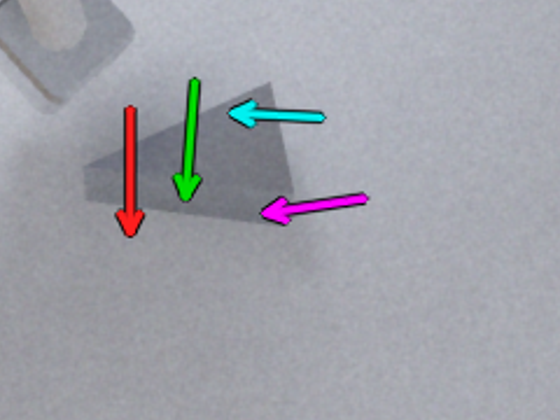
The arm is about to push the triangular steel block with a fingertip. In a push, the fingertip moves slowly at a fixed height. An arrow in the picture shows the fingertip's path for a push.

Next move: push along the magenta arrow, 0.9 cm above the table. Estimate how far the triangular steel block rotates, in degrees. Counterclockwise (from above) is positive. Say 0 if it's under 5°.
-28
